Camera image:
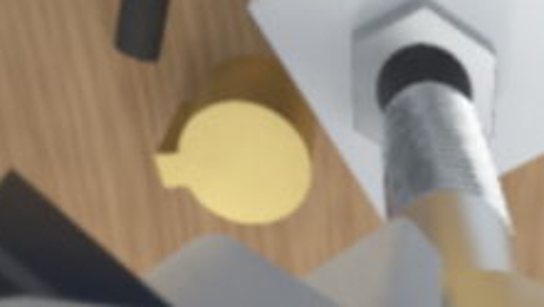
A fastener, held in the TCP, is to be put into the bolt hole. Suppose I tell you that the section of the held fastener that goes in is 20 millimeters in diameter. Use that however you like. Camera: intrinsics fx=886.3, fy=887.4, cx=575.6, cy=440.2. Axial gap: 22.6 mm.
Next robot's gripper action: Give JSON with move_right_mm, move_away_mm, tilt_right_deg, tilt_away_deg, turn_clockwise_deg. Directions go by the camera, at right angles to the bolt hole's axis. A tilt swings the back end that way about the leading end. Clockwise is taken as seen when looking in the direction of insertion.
{"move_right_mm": 0.1, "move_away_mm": -0.4, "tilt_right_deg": 0, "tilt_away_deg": 0, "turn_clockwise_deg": 0}

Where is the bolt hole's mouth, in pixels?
[425, 93]

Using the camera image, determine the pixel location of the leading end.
[431, 132]

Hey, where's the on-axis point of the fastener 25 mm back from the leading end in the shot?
[439, 181]

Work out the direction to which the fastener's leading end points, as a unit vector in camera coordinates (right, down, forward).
[-0.18, -0.61, 0.77]

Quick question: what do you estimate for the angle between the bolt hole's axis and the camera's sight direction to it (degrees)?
17

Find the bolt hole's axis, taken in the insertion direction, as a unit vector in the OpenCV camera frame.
[-0.19, -0.62, 0.76]

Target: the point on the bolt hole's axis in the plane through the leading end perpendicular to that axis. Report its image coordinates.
[431, 130]

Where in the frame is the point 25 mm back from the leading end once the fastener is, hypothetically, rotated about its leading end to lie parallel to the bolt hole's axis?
[440, 182]

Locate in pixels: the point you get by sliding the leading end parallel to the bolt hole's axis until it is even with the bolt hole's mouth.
[425, 95]
